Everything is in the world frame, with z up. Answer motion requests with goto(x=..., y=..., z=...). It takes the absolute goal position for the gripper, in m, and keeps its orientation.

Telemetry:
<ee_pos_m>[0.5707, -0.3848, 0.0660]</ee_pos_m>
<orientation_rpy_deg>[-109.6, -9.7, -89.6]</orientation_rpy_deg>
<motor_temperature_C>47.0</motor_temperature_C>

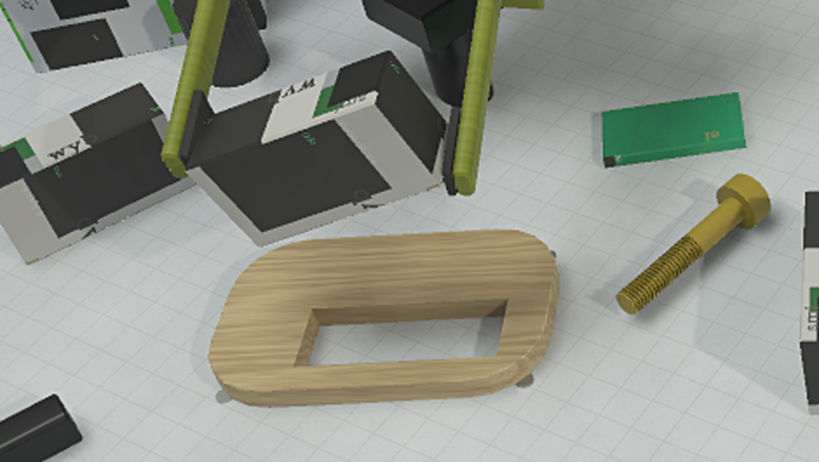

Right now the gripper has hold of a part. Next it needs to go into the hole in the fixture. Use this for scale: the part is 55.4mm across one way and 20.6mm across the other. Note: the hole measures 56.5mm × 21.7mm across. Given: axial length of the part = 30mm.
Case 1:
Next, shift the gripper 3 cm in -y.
goto(x=0.5707, y=-0.4148, z=0.0660)
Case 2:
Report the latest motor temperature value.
47.0 C
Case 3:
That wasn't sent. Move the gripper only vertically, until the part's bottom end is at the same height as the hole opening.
goto(x=0.5707, y=-0.3848, z=0.0186)
